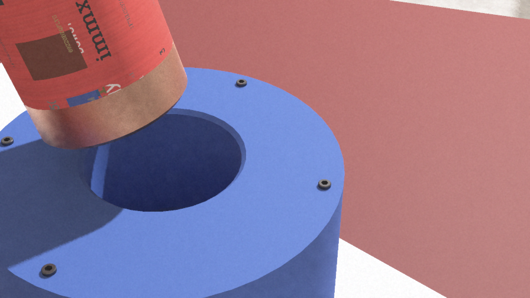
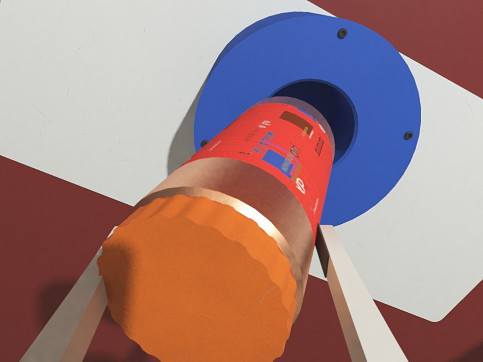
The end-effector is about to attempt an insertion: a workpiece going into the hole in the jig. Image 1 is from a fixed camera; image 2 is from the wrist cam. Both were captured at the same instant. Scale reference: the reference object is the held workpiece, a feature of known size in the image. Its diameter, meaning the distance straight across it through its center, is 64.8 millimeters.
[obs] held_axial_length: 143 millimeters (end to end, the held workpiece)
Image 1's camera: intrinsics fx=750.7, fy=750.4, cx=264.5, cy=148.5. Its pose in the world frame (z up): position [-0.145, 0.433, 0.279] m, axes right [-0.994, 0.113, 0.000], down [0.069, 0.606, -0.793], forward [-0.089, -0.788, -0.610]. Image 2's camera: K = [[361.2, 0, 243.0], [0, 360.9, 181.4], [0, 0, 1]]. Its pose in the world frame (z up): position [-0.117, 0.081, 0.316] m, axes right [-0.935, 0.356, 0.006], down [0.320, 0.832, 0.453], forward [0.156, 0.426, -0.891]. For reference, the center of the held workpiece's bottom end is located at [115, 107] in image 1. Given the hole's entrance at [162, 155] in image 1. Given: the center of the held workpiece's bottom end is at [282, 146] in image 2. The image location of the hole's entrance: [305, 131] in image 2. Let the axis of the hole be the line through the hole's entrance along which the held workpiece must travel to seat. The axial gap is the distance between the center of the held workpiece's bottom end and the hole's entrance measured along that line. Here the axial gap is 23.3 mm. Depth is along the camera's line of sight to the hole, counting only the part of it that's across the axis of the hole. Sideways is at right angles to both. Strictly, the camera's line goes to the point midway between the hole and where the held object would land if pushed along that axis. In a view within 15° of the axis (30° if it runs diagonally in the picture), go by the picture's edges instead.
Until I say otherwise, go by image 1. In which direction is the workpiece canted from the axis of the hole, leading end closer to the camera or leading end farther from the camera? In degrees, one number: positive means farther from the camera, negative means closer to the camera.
-9

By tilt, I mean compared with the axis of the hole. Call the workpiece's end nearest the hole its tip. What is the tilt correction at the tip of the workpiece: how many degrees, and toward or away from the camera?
9° away from the camera

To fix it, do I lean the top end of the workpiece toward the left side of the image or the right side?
Right side

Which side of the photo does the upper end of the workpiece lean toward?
The left.

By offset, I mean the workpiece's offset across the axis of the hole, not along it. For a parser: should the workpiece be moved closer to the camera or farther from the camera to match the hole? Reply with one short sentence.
It should be moved closer to the camera.

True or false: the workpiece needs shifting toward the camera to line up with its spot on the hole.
True
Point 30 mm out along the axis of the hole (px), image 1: [156, 97]
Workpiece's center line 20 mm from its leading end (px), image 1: [96, 65]
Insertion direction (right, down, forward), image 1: [0.00, 0.79, 0.61]
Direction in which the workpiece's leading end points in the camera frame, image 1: [0.28, 0.82, 0.50]
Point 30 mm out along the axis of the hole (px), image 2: [313, 147]
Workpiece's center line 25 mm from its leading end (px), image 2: [274, 161]
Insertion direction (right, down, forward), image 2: [-0.01, -0.45, 0.89]
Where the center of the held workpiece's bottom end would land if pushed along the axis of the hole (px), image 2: [279, 134]
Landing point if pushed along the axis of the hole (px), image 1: [122, 151]

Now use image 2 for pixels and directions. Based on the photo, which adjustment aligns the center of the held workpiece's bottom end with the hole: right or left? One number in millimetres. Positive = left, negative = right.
-17

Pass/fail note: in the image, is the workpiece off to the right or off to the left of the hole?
Off to the left
